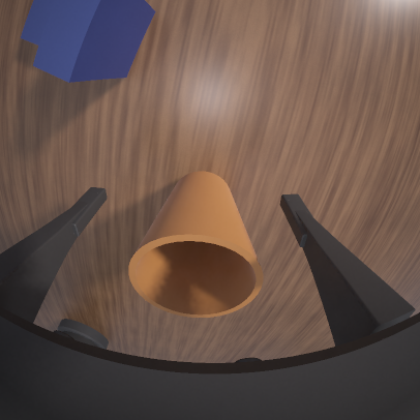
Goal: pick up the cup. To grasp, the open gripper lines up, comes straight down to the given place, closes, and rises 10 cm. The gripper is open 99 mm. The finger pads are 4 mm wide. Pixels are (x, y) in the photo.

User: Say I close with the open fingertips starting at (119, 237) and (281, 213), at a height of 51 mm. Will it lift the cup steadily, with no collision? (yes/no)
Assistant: yes
